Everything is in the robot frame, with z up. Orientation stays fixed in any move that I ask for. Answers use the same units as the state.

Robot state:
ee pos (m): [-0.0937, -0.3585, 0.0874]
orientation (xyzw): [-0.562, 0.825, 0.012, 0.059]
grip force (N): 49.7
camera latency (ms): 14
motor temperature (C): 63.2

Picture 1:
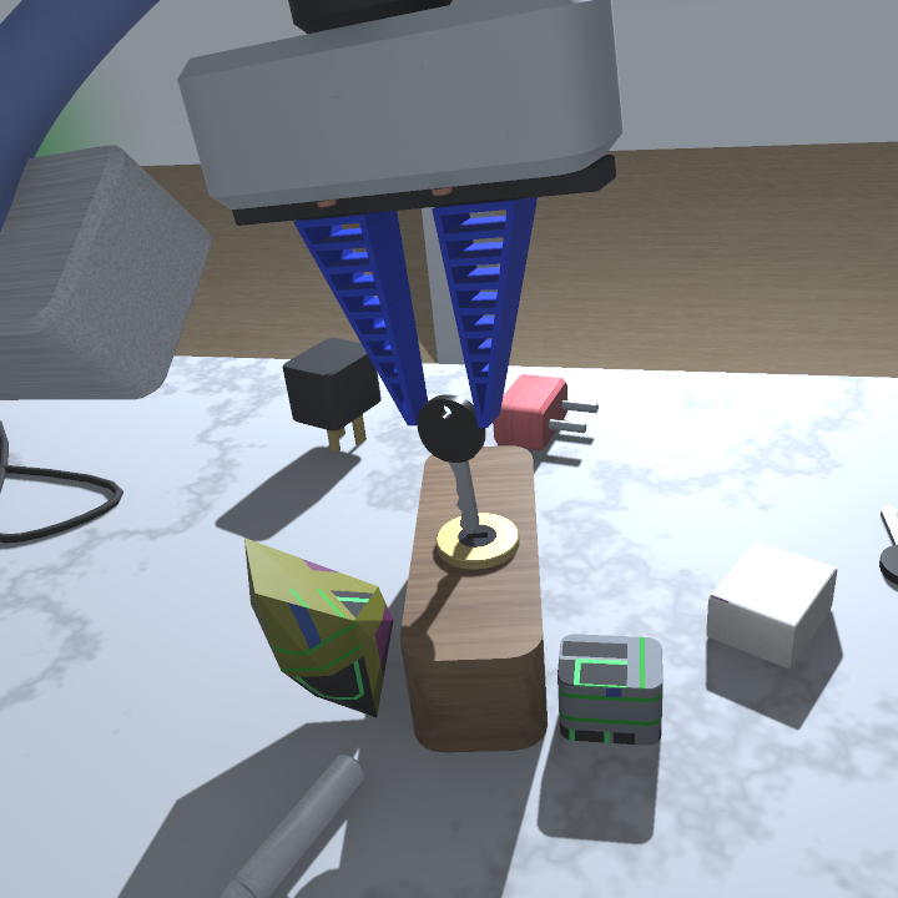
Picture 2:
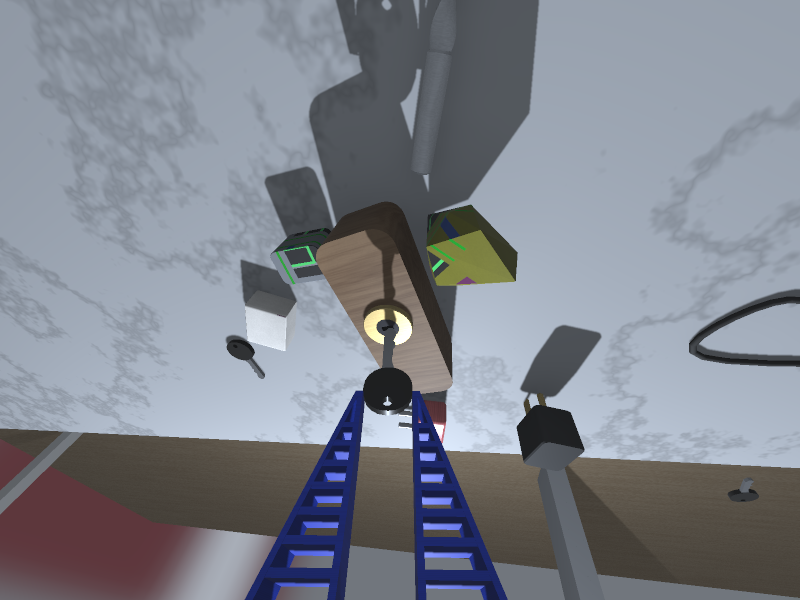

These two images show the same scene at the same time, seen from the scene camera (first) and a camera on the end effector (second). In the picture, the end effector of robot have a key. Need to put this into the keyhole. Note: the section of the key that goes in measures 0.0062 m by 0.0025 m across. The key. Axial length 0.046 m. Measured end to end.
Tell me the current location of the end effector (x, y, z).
[-0.0937, -0.3585, 0.0874]
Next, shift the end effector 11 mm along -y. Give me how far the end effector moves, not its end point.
[0.0000, -0.0110, 0.0000]
